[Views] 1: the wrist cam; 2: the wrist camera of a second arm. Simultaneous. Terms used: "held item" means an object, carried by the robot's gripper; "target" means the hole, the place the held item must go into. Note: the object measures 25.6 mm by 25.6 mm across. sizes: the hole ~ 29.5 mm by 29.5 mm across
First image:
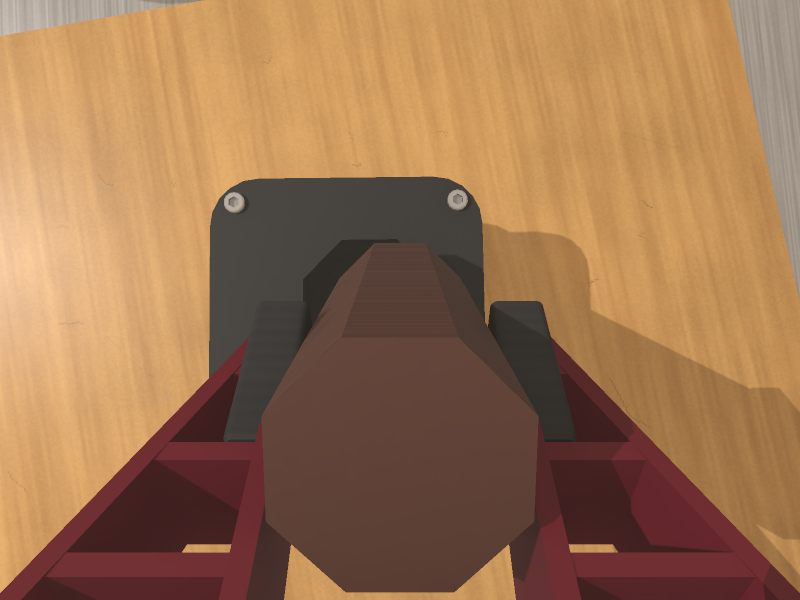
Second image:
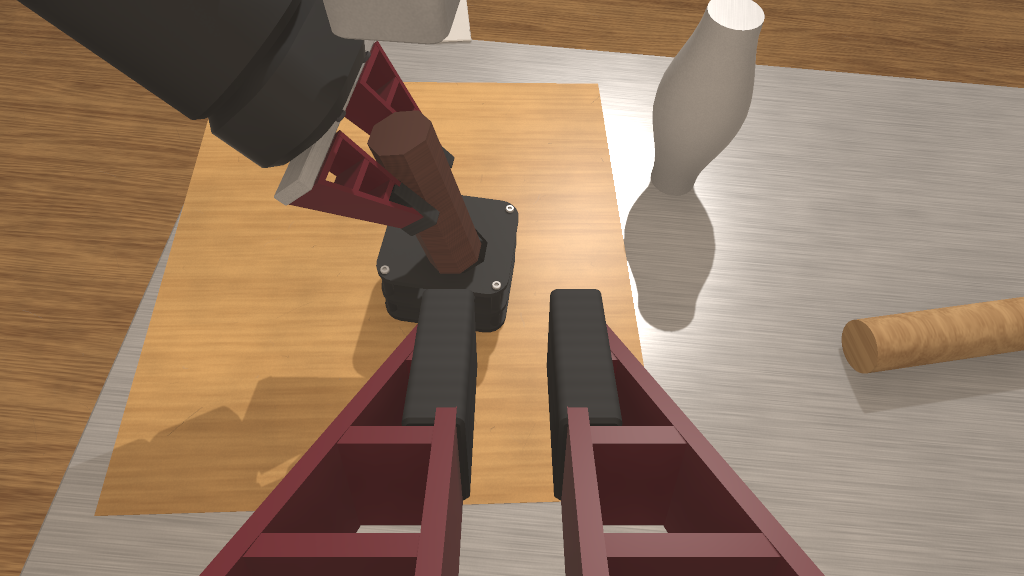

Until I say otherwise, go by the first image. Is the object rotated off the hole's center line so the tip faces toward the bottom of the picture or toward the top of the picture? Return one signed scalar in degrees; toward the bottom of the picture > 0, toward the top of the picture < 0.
-15.3
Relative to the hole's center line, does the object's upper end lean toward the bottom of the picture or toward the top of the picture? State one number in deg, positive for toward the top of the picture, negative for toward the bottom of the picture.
-15.3
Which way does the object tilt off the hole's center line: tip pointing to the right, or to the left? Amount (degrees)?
Right, 1.0 deg
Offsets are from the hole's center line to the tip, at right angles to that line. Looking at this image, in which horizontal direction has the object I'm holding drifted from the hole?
To the right.
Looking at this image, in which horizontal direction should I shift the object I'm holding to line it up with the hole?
To the left.
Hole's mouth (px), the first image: (370, 306)
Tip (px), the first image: (399, 303)
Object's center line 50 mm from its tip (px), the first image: (399, 373)
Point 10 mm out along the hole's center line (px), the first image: (369, 302)
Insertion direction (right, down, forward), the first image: [-0.02, 0.08, 1.00]
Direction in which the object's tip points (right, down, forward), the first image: [0.00, -0.19, 0.98]
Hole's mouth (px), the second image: (457, 247)
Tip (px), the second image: (455, 252)
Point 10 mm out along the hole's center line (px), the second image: (457, 236)
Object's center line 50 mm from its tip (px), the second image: (423, 184)
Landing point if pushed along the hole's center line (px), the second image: (455, 258)
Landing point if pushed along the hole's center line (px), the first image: (399, 304)
